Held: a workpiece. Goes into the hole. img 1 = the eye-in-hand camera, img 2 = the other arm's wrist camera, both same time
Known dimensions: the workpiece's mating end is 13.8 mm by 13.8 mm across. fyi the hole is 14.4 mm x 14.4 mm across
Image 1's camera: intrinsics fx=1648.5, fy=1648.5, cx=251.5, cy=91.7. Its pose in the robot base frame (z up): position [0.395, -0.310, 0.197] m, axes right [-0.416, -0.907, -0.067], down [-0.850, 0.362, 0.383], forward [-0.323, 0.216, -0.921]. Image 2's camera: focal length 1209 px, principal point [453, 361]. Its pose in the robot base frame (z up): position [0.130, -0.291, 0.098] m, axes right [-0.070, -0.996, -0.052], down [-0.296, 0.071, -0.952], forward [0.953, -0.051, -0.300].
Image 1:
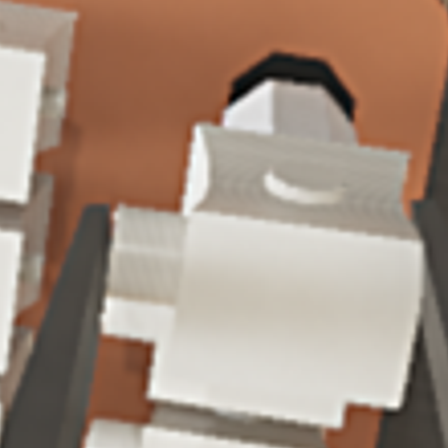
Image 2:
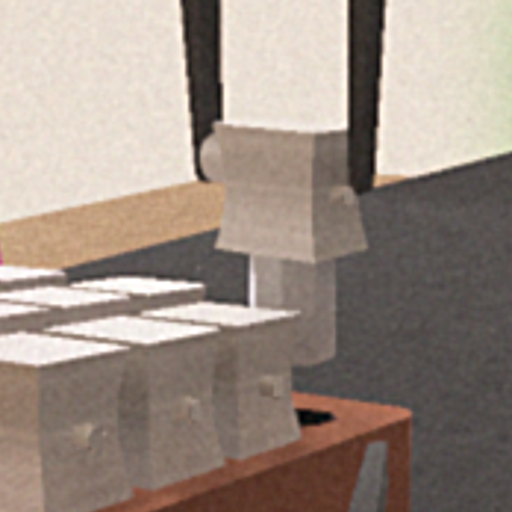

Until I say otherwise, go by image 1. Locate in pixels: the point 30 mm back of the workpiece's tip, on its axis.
[293, 264]
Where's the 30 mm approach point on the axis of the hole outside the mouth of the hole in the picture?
[282, 198]
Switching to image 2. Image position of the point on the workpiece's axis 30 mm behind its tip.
[292, 180]
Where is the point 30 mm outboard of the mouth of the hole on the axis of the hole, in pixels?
[292, 245]
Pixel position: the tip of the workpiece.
[292, 354]
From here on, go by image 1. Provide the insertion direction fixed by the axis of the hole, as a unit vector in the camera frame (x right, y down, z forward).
[0.05, -0.25, 0.97]
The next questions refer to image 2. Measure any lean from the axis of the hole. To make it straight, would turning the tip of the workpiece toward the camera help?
Yes
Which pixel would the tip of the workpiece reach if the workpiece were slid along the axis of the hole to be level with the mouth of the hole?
[293, 417]
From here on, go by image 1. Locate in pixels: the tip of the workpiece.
[286, 142]
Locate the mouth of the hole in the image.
[289, 115]
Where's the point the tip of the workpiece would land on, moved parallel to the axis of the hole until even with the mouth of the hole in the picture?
[288, 115]
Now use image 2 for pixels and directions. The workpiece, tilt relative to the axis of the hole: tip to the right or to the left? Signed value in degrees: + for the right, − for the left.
0
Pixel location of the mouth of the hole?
[293, 417]
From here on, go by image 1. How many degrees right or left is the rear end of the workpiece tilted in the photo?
3° right.
